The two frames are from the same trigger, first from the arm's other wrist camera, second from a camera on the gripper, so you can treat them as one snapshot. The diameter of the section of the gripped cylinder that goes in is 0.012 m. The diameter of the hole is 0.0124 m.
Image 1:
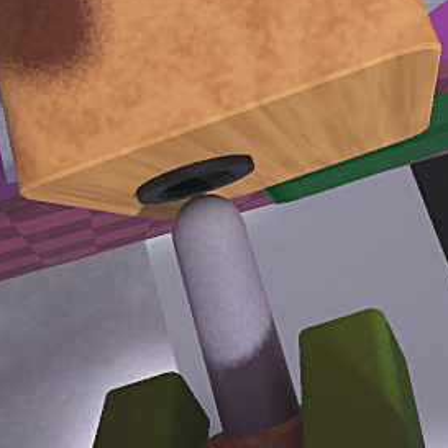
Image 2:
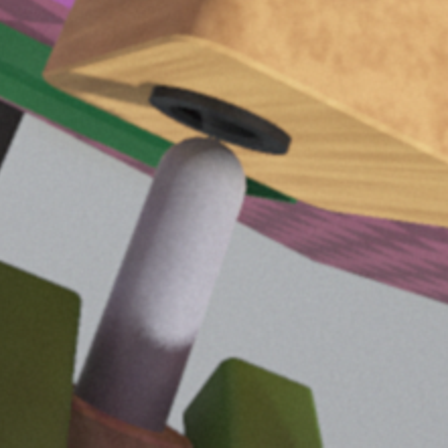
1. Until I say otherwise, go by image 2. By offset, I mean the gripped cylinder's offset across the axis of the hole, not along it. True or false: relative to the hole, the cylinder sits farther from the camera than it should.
False
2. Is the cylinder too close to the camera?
Yes.
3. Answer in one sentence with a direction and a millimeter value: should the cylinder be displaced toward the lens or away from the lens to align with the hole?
It should be displaced 1.2 mm away from the lens.
